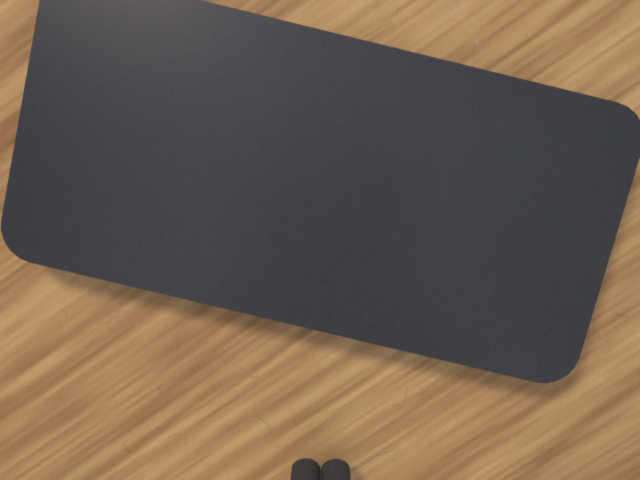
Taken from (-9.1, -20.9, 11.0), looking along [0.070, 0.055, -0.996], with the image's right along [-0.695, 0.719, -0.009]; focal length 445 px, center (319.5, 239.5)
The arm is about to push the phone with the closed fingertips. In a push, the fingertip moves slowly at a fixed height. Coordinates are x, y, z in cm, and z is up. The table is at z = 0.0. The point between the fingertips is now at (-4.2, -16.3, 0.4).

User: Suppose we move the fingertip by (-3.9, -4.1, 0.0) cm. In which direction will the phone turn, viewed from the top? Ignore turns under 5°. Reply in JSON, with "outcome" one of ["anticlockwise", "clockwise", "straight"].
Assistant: {"outcome": "straight"}
